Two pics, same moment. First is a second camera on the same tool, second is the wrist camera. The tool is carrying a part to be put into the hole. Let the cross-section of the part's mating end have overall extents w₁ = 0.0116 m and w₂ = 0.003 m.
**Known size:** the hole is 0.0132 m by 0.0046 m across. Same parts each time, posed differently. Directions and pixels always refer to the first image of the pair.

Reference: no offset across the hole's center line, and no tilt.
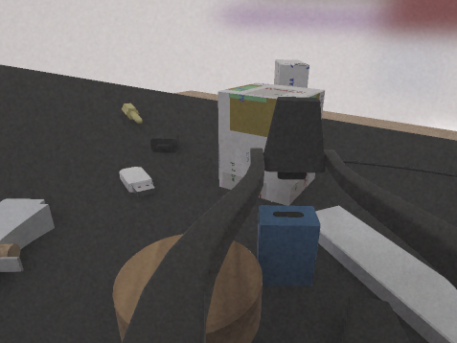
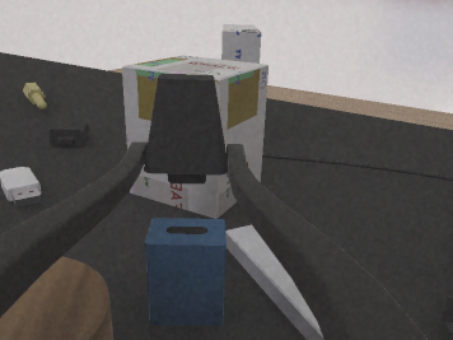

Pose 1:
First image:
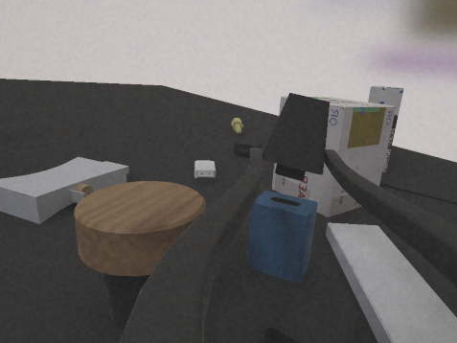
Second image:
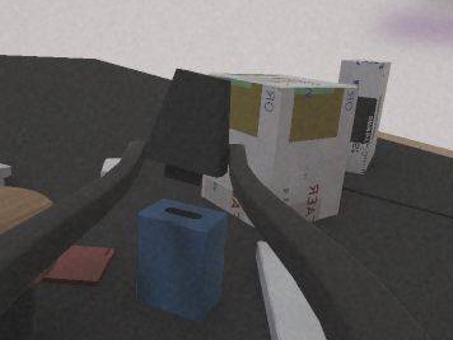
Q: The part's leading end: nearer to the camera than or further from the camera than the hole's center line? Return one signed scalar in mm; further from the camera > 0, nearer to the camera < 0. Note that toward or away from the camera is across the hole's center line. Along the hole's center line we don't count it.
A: -4.4
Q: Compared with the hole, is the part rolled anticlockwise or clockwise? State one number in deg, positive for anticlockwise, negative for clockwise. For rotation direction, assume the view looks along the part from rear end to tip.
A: 10
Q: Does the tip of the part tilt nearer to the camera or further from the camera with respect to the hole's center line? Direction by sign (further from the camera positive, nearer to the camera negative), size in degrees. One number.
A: -4
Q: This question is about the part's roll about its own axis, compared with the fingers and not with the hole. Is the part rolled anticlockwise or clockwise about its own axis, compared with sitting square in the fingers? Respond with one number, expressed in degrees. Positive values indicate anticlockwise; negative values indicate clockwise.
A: -14
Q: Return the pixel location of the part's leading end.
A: [288, 176]
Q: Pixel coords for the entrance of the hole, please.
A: [285, 201]

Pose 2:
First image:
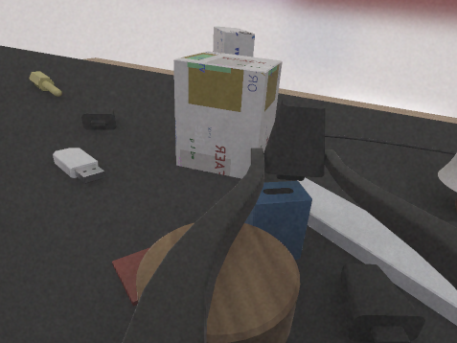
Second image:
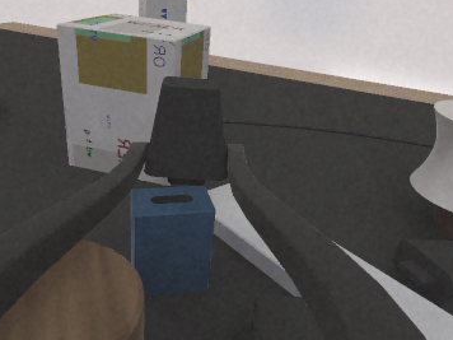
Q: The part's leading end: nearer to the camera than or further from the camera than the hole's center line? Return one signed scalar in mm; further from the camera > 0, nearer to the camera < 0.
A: 1.1
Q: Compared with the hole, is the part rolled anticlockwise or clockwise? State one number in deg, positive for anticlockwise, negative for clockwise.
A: -15
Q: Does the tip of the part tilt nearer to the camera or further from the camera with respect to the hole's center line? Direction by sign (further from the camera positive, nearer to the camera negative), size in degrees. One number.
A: 4
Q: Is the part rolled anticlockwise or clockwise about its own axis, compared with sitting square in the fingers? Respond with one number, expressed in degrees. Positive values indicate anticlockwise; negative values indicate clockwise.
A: 0
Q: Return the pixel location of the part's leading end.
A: [290, 178]
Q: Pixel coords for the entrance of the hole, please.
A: [278, 191]

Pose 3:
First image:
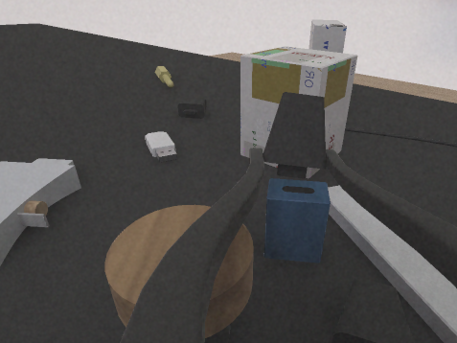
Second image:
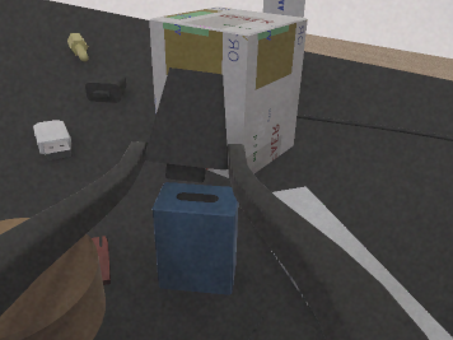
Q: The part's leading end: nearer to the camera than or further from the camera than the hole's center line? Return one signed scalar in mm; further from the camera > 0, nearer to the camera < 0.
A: -1.6
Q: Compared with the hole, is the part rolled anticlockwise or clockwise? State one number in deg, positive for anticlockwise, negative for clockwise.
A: 7
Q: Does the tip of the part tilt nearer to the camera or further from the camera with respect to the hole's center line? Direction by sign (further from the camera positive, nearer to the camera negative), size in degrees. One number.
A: -20
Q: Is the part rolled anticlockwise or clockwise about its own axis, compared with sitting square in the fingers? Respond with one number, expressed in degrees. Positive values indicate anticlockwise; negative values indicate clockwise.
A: 1
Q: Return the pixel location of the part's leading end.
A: [291, 176]
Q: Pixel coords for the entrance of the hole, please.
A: [298, 189]

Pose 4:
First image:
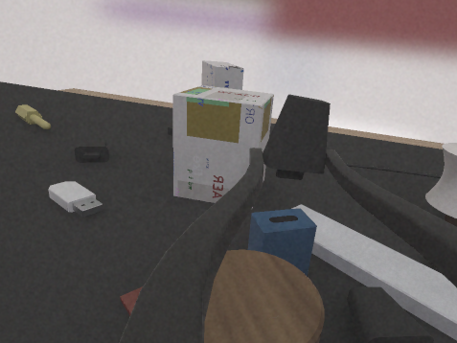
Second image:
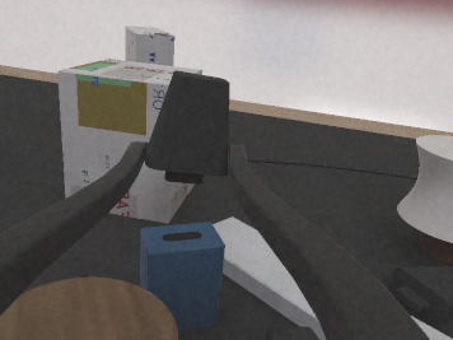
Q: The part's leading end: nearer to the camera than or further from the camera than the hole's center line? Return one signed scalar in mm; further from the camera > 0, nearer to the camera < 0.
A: -1.7
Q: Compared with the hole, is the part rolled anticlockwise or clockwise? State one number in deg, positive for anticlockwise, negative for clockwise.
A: -5
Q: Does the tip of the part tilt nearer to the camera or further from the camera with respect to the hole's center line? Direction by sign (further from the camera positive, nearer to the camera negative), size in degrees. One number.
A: -3
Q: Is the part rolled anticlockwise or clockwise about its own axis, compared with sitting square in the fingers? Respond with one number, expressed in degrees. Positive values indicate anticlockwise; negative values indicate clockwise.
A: 13
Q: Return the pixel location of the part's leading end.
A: [288, 177]
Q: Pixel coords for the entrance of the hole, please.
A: [283, 218]

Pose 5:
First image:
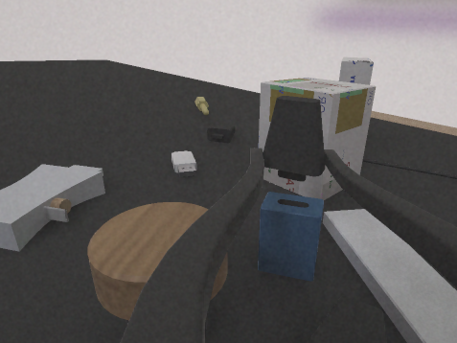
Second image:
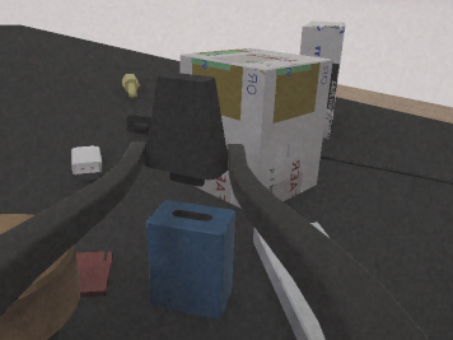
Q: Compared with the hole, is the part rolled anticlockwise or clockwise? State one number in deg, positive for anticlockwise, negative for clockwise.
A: -10
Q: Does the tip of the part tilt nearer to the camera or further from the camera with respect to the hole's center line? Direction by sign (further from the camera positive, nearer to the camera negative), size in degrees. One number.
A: 0
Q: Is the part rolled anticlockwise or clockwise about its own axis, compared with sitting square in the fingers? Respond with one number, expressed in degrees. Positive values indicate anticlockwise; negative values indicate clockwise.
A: -26
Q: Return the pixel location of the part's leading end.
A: [291, 178]
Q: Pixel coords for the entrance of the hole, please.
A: [293, 203]
